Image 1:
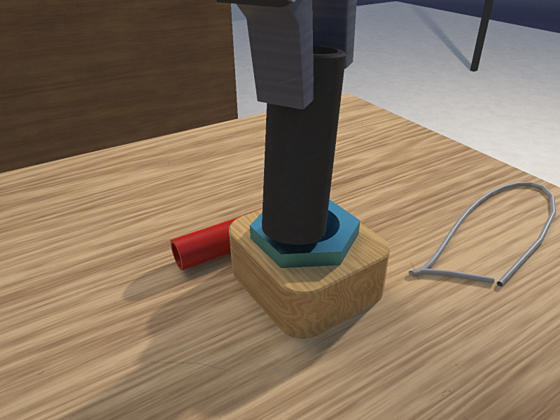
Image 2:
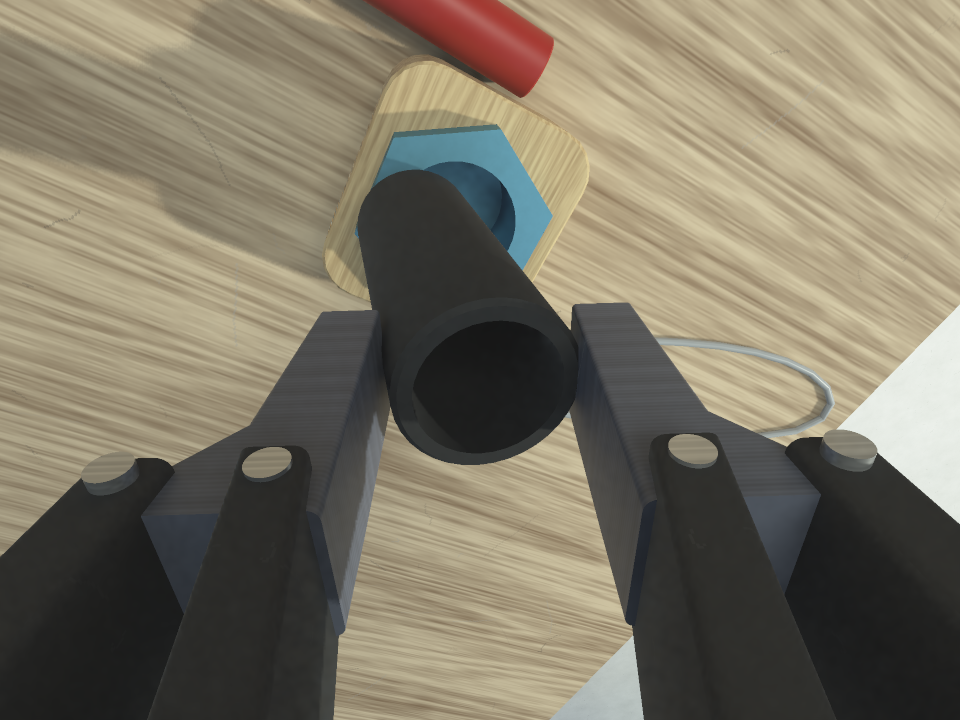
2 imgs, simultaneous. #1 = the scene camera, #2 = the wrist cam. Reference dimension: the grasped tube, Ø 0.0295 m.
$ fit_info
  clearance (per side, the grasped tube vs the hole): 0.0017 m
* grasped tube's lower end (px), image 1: (293, 227)
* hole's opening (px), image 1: (305, 222)
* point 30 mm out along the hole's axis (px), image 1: (306, 167)
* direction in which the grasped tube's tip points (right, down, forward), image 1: [-0.06, 0.89, 0.46]
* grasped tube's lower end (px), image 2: (415, 227)
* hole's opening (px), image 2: (454, 224)
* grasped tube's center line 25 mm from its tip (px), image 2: (430, 262)
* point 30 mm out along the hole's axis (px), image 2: (465, 266)
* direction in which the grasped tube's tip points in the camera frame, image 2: [-0.24, -0.50, 0.83]
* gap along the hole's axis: 3.5 mm
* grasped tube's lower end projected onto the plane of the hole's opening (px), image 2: (414, 223)
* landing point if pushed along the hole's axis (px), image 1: (293, 233)

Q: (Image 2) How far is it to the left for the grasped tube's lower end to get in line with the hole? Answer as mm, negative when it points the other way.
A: -10.5

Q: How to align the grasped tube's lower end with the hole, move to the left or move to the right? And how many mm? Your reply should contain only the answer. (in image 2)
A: right, 10.5 mm

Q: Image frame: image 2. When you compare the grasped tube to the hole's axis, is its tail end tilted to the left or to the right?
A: right

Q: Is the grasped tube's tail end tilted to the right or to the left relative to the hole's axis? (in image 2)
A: right

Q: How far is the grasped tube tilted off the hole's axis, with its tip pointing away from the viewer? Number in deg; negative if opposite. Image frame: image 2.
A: -1

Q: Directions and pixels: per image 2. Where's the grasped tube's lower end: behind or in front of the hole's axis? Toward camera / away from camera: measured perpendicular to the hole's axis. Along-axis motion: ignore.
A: in front

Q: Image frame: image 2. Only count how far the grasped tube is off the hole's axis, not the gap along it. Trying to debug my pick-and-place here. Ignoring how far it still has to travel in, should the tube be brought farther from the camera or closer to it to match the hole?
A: Farther
